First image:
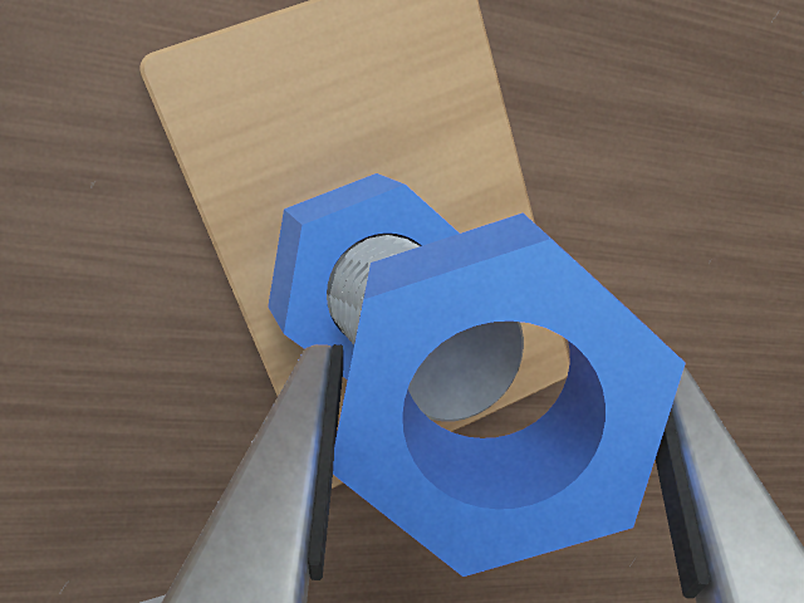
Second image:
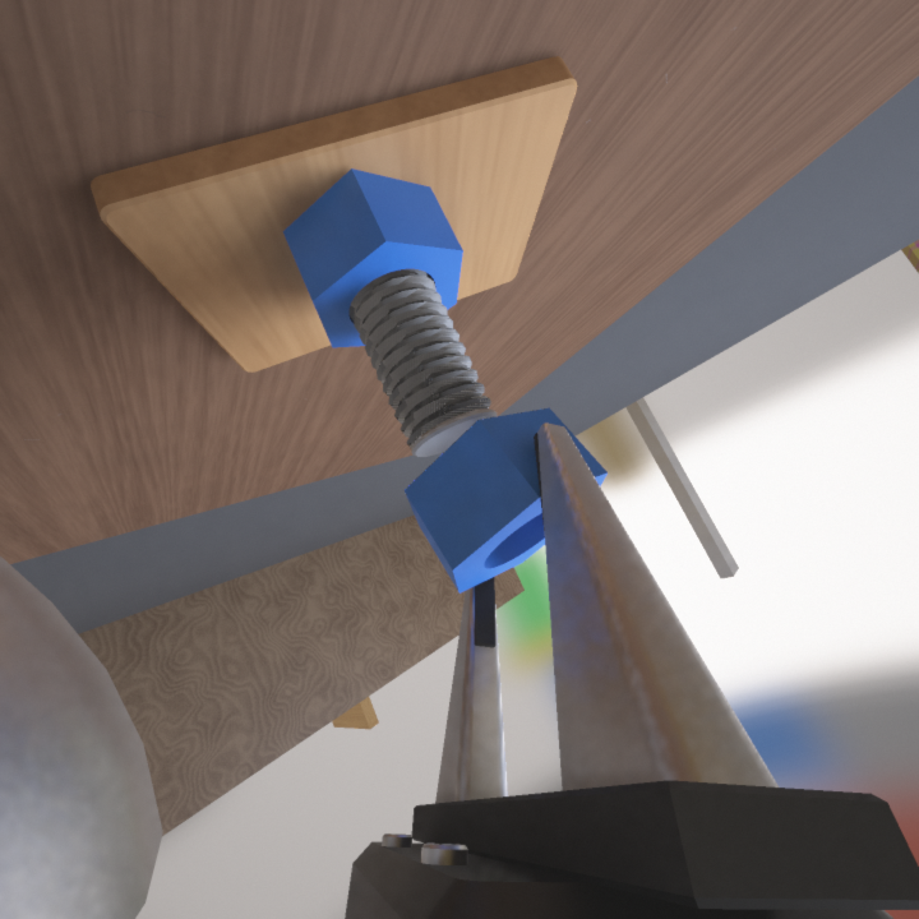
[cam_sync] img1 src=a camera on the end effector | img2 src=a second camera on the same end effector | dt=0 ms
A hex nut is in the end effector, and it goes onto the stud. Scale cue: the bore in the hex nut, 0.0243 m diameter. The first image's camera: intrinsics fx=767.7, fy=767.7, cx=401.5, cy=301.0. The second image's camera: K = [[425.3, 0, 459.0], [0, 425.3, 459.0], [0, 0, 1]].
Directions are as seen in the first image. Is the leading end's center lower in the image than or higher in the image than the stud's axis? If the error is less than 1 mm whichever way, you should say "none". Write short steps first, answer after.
Leading end at [486, 361], stud at [459, 355]
Gap along the axis ≈ 9.6 mm
Pushed straight on, it lands at [460, 340]
Its miss has a component of 14.5 px toward the top of the picture
Scale that way ≈ 6.01 px/mm
Offset = 14.5 / 6.01 = 2.4 mm
So: higher
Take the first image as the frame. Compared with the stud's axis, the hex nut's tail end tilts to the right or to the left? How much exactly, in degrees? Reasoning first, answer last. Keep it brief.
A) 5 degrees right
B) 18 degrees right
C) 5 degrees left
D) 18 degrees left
Leading end at [486, 361]
20 mm back along its center line: [503, 417]
If it were straight, that would be at [554, 416]
The difference has a component of 47.6 px to the left
At about 7.51 px/mm, that's 47.6 / 7.51 = 6.3 mm
Its tail end leans asin(6.3 / 20) = 18° that way, so its leading end points to the right
So: D
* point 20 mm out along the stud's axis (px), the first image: [517, 404]
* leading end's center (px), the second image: [480, 469]
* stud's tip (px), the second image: [455, 437]
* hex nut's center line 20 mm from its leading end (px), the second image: [528, 535]
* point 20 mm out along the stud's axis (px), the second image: [490, 511]
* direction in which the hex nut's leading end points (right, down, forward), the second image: [-0.52, -0.73, 0.43]
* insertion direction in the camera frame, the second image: [-0.41, -0.89, 0.18]
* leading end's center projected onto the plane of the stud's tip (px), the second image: [463, 434]
